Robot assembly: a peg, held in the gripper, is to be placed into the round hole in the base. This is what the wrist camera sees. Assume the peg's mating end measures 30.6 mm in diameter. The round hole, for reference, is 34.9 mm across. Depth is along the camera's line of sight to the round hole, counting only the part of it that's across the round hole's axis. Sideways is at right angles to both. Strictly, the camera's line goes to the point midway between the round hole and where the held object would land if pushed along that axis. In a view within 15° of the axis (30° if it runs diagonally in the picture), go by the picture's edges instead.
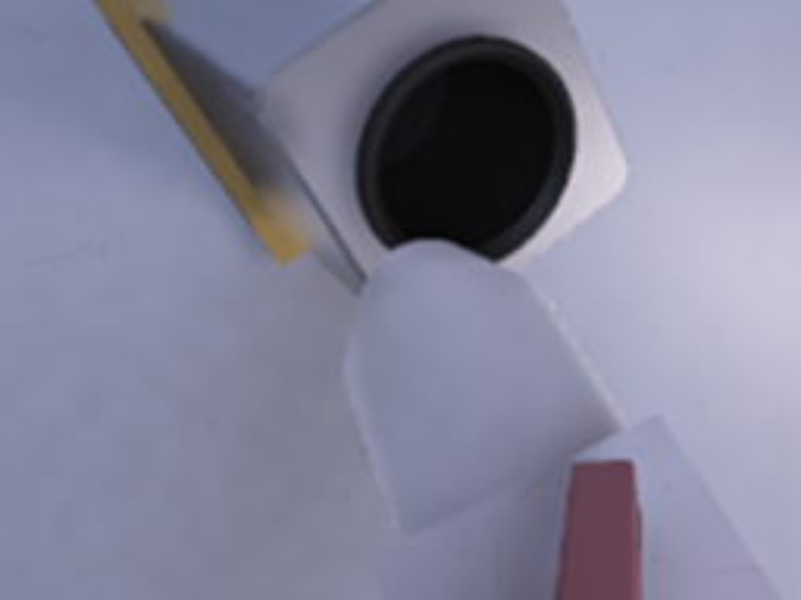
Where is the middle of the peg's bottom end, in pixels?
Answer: (423, 294)
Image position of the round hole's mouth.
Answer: (476, 162)
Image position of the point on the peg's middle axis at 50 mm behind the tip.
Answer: (525, 503)
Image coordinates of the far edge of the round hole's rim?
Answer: (536, 213)
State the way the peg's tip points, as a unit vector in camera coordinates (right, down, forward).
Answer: [-0.36, -0.55, 0.76]
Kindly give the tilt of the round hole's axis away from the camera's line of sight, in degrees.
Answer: 37°
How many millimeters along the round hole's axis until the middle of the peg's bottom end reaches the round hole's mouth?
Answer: 29.2 mm
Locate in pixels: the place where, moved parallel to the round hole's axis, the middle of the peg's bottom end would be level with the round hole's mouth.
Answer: (337, 219)
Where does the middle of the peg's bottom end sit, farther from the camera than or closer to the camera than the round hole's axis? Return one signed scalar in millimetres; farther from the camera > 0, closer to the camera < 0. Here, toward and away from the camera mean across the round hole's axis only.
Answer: -15.1
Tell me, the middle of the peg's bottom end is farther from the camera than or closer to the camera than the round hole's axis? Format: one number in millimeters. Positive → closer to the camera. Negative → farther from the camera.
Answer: 15.1
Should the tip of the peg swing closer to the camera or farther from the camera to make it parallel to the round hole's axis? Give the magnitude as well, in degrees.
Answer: Closer, 9°
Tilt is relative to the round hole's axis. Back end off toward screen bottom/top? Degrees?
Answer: Toward screen bottom, 12°
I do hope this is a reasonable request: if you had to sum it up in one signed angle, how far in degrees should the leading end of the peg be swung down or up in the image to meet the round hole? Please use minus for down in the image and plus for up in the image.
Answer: -12°
